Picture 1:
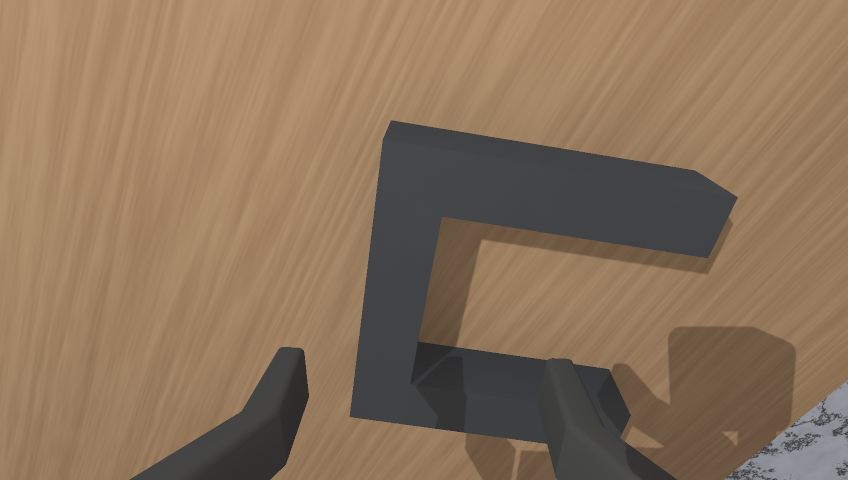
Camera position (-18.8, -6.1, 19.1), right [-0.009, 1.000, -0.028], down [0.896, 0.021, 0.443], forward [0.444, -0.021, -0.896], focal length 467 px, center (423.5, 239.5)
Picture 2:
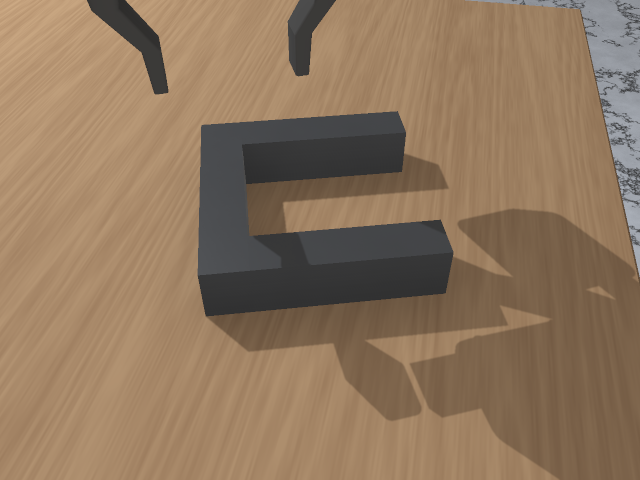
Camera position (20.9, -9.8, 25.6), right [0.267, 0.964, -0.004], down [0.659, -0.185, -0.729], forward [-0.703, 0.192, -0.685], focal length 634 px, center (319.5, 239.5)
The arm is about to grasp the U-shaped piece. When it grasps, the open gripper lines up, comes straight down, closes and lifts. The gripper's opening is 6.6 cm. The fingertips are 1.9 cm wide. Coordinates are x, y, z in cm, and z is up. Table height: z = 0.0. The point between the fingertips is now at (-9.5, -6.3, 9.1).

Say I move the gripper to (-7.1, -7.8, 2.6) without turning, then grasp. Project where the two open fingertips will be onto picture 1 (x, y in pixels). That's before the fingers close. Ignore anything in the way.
(315, 309) and (468, 316)

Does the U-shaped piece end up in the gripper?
Yes.

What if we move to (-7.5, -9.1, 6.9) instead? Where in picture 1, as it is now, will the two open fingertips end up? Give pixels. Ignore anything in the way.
(248, 371) and (440, 379)
